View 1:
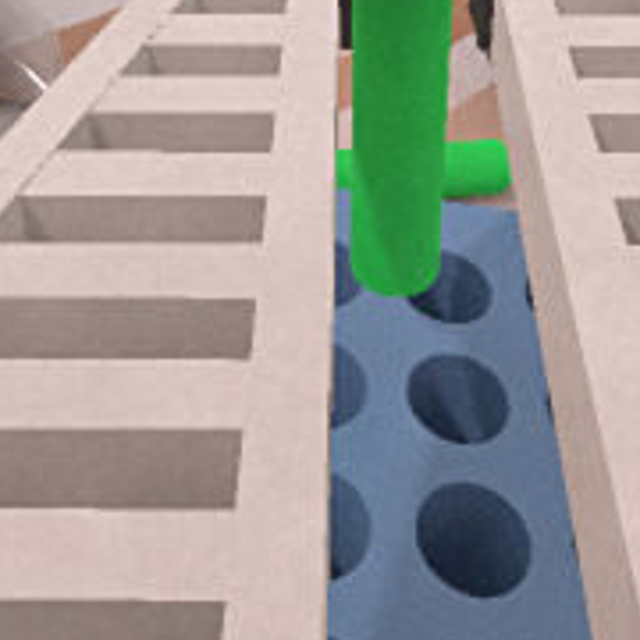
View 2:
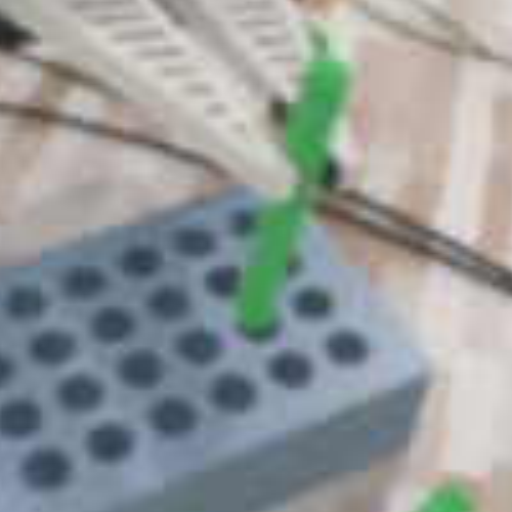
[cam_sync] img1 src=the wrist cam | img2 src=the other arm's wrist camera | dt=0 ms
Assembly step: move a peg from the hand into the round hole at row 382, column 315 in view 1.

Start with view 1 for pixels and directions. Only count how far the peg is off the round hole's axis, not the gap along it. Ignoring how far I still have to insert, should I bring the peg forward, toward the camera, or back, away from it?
I should bring it forward.

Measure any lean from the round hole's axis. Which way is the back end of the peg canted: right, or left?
It's canted left.

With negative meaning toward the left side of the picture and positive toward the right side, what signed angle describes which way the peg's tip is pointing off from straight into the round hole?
+10°

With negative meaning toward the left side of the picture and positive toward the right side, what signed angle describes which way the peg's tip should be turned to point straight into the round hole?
-10°

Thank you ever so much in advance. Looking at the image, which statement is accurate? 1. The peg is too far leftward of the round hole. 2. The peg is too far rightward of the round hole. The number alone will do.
2

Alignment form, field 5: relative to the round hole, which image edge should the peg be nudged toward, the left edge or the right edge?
Left edge

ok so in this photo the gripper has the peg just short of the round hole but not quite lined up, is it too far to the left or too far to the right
too far to the right
